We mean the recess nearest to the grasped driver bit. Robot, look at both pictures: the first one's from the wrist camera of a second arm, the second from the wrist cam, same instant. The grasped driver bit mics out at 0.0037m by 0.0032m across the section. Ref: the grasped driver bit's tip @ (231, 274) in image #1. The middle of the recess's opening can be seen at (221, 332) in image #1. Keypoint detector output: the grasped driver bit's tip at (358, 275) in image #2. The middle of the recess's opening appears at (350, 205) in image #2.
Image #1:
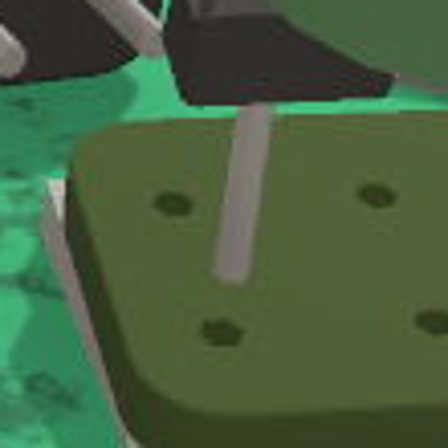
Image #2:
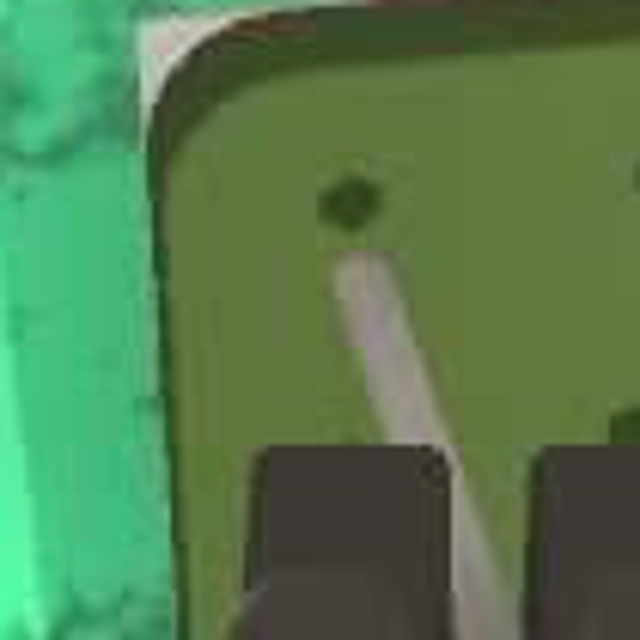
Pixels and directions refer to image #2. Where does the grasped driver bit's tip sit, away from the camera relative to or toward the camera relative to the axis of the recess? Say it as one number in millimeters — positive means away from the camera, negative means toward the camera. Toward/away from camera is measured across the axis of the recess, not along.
-0.6
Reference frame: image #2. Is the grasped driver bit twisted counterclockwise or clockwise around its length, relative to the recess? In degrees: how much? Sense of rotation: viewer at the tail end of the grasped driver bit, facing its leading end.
Hard to tell from this view: probably between 12° clockwise and 18° counterclockwise. A closer look or another angle would help.
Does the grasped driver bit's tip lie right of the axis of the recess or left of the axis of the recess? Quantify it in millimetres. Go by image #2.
Left, 1.1 mm
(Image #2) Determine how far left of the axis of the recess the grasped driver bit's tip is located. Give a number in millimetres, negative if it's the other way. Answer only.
1.1
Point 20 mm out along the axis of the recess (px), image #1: (246, 168)
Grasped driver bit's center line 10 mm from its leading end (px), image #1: (243, 191)
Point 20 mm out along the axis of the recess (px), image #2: (418, 390)
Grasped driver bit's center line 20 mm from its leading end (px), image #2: (430, 477)
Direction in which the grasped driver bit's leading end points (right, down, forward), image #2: [-0.22, -0.69, 0.69]
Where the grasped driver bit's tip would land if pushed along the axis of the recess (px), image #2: (333, 203)
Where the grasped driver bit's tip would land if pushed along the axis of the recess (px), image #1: (221, 340)
